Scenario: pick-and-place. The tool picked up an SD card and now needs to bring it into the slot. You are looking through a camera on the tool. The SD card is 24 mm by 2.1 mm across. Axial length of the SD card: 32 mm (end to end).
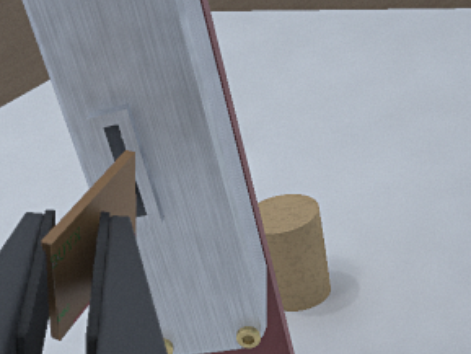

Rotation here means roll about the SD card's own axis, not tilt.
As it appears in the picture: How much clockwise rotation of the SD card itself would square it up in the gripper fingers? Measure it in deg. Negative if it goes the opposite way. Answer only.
2

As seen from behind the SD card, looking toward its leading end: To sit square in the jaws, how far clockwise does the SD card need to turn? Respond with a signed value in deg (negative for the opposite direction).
2
